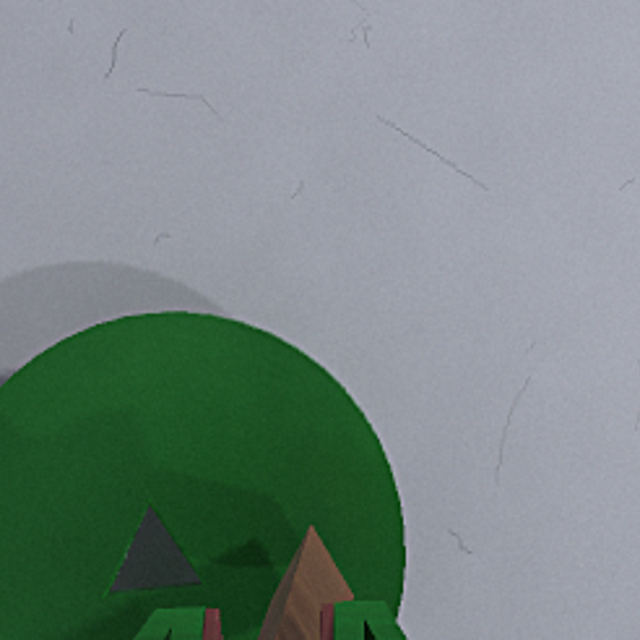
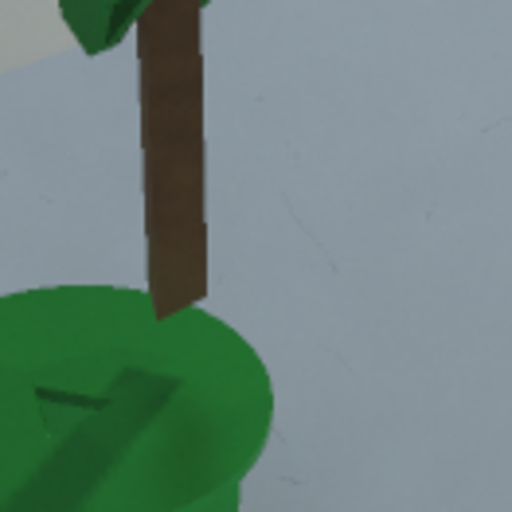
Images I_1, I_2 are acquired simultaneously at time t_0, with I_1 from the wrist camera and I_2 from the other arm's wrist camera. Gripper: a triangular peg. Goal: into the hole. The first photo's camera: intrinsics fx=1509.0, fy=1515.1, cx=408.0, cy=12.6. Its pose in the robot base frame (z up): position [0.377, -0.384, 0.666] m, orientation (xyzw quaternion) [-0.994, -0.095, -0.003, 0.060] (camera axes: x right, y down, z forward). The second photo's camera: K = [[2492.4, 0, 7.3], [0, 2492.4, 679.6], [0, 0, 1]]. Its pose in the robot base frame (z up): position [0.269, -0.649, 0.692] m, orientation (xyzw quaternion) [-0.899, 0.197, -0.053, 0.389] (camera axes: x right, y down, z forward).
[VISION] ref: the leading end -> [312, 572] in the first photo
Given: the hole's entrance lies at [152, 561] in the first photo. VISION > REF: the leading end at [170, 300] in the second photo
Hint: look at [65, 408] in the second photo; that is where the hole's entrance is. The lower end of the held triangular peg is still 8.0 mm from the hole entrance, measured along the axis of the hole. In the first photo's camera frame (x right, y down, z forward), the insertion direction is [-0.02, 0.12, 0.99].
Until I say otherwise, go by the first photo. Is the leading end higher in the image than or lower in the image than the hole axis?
higher
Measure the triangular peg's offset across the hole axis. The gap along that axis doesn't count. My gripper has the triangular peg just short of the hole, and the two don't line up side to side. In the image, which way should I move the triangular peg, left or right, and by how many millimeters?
Left, 16.7 mm
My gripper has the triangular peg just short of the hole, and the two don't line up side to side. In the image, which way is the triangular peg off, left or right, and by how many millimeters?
Right, 16.7 mm
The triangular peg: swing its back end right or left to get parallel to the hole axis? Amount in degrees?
right, 1°
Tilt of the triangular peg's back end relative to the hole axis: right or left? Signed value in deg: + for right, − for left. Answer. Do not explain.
-1
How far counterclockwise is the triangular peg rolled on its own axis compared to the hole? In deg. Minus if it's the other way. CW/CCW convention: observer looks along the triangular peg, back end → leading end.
-3
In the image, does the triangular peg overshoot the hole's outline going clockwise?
Yes.
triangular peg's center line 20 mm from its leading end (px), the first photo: [296, 631]
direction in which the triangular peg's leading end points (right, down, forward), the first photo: [0.00, 0.12, 0.99]
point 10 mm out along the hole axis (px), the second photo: [62, 341]
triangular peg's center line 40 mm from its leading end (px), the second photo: [160, 8]
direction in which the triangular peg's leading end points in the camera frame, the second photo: [0.08, 0.71, 0.70]
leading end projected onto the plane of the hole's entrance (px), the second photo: [171, 353]
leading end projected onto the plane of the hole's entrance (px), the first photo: [315, 553]
